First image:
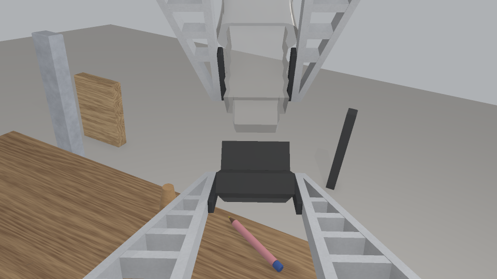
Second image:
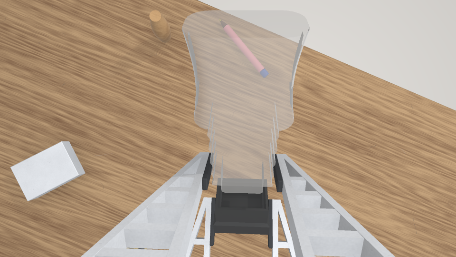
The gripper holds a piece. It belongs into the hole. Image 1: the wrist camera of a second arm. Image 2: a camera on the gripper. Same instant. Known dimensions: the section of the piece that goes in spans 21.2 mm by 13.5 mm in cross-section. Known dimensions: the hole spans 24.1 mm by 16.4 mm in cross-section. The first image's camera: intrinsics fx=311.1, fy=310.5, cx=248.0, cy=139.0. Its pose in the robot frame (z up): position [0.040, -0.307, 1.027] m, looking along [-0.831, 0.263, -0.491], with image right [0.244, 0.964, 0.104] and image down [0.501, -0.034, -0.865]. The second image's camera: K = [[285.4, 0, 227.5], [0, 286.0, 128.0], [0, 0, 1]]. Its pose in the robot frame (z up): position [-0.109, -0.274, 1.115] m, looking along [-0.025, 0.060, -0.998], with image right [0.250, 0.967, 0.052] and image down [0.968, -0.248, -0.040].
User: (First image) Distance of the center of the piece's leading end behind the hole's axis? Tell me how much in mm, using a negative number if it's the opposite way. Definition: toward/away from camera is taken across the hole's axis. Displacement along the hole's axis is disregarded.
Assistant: 0

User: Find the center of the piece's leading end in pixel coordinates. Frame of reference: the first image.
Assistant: [255, 128]

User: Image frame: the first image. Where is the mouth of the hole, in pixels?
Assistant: [255, 147]

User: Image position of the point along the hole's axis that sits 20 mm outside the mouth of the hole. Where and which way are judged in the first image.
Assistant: [256, 106]

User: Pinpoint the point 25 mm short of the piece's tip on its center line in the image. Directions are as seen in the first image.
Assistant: [256, 80]

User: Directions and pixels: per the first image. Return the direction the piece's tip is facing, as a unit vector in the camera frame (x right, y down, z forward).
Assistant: [-0.02, 0.96, -0.28]

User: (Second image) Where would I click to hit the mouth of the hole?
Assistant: [241, 193]

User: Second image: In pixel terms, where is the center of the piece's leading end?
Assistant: [242, 183]

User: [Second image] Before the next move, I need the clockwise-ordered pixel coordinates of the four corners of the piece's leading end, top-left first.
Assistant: [225, 174], [259, 175], [260, 193], [223, 192]

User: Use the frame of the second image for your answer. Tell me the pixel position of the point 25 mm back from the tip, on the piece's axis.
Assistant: [242, 151]

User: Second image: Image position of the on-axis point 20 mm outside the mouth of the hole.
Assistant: [242, 170]

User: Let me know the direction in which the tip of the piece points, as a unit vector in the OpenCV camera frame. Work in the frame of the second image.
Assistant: [0.02, 0.74, 0.67]

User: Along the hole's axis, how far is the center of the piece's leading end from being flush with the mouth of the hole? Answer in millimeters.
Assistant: 9 mm

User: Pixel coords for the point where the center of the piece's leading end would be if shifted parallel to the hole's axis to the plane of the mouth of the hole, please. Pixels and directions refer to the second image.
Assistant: [241, 193]

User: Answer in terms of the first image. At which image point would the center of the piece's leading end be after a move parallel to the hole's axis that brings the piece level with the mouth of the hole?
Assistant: [255, 147]
